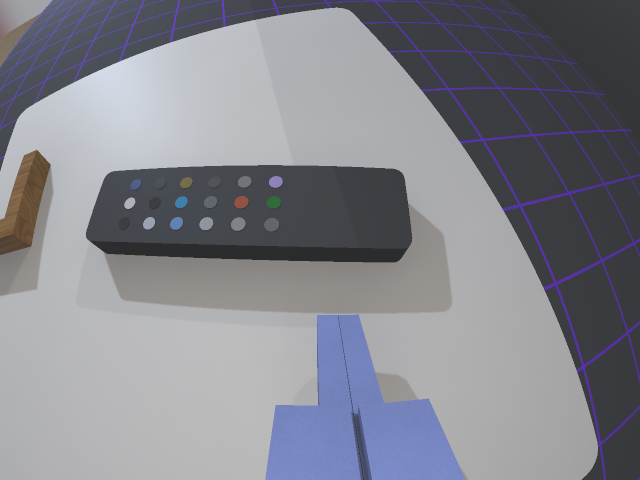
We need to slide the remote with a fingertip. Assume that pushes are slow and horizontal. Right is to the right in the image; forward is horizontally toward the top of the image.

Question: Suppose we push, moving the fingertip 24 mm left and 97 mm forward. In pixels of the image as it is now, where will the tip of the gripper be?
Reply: (289, 154)

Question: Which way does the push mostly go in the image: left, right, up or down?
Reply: up

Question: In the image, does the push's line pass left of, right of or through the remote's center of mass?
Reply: Right of it

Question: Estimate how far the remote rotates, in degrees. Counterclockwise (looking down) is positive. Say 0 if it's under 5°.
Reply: 38
